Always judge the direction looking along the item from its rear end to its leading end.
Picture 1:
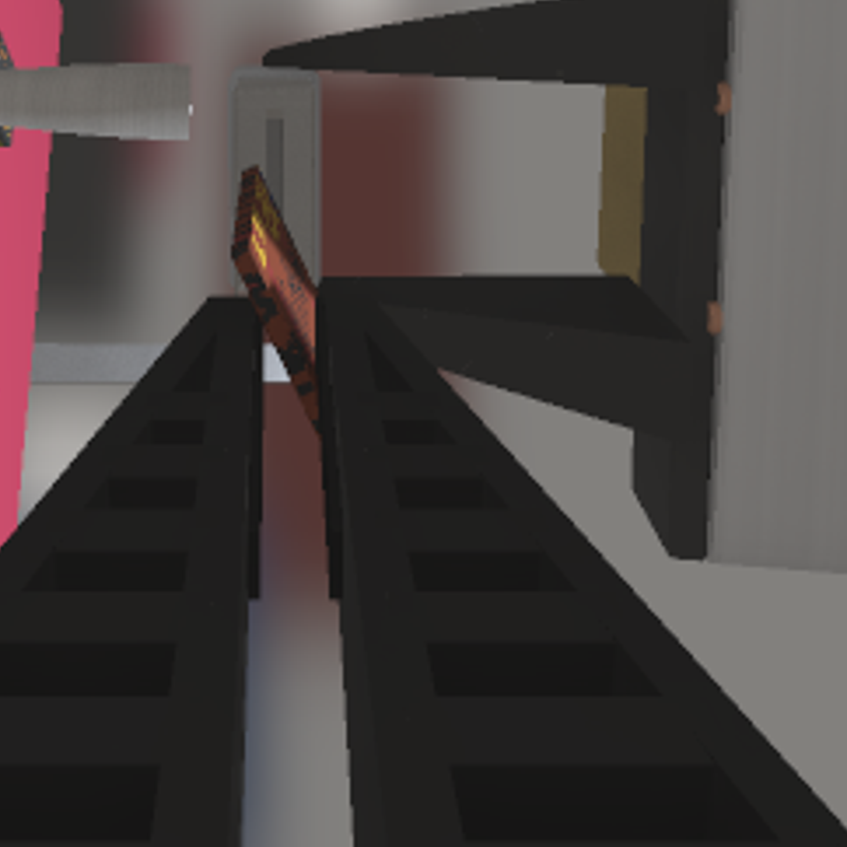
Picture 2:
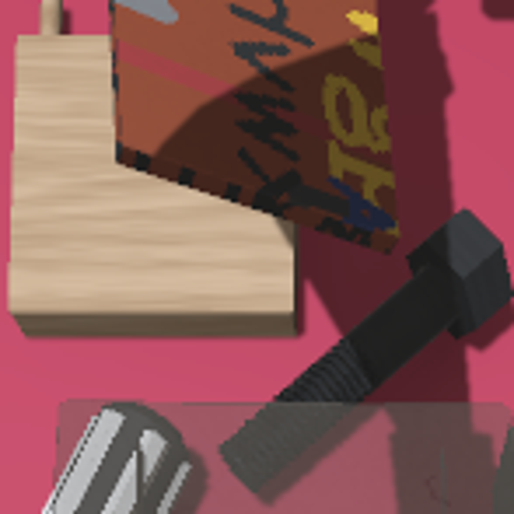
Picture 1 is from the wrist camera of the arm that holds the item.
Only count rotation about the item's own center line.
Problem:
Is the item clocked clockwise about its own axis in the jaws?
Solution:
no
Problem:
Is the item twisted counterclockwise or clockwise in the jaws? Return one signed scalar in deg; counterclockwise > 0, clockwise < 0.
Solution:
+24.7
